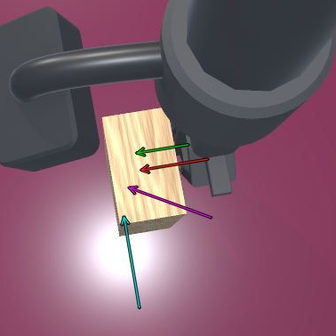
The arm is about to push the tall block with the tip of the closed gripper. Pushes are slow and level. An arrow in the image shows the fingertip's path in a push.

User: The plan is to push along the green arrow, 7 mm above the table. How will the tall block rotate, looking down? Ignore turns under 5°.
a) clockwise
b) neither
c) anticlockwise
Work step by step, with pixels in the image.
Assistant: The push goes from (188, 144) to (137, 153).
In the image, it goes mostly left.
The center of mass is at (140, 179). Projected to the push's height, it's at (137, 189).
The push's line passes above the center of mass.
Pushing left, above the center of mass, turns it counterclockwise.
Answer: c
